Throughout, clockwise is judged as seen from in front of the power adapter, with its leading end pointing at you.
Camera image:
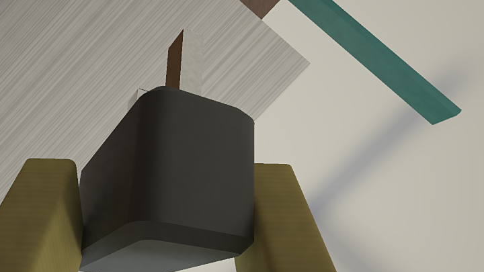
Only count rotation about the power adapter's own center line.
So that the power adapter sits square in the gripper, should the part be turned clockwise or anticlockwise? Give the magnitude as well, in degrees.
clockwise, 24.5°
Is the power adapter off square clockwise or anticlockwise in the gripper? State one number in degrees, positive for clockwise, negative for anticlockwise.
-24.5
